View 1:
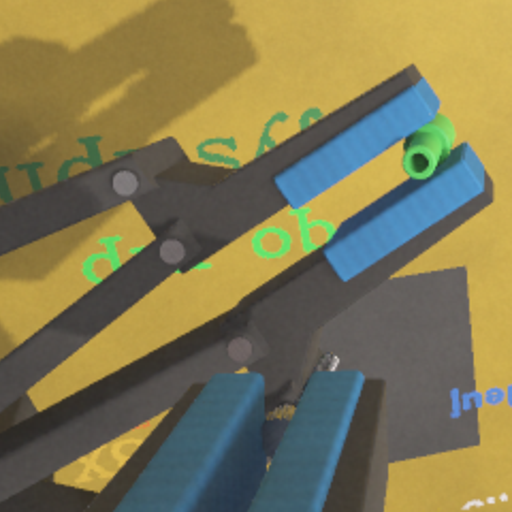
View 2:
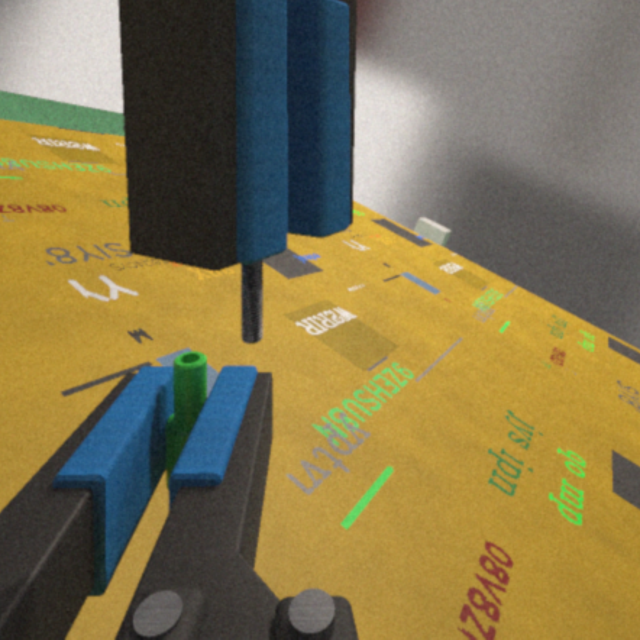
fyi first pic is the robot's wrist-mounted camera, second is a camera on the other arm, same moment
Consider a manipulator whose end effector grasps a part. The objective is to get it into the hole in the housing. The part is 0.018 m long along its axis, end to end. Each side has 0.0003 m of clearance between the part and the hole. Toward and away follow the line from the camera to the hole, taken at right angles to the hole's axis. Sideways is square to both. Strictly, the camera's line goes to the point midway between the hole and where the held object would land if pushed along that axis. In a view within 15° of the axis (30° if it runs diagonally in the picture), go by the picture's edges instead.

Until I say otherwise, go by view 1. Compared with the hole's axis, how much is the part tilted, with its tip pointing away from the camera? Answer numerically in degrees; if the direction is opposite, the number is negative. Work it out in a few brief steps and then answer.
If it were straight, the part would be seen about 31° from end-on
It's seen about 40° from end-on
Its tail end leans 40 - 31 = 9° away from the camera, so its tip points towards the camera
Answer: -9
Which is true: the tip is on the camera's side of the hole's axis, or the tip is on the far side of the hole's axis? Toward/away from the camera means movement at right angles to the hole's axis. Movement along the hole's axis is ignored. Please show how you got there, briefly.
View 1: tip at x=329, y=360, hole at x=418, y=163
View 2: tip at x=252, y=337, hole at x=190, y=358
Let g be the gap along the axis, d the offset away from view 1's camera, and s the offset to the right in view 1
s ≈ 1.3 mm
In view 1 it looks 33.4 mm out along the axis: 0.28 g + 0.96 d - 0.02 s = 33.4
In view 2 it looks 1.4 mm out along the axis: 0.89 g - 0.44 d + 0.11 s = 1.4
Solving: g = 16.3 mm, d = 30.1 mm
Answer: far side
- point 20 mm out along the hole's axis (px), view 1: x=400, y=197
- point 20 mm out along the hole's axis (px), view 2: x=188, y=253
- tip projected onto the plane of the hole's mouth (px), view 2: x=252, y=452
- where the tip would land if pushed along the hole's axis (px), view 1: x=352, y=313
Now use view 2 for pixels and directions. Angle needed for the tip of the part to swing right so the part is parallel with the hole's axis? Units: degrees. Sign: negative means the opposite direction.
-1
